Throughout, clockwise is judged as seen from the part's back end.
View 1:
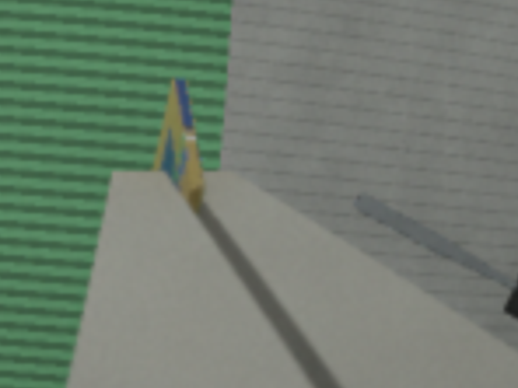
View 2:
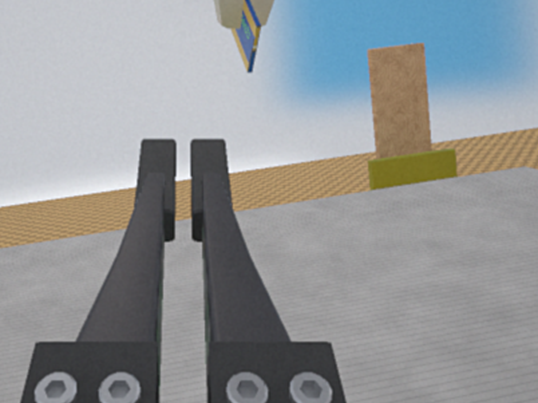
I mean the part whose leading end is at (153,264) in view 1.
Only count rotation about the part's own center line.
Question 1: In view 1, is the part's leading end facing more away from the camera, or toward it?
away
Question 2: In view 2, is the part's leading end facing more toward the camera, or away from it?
toward
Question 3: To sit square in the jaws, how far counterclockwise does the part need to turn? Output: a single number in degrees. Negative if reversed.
+4
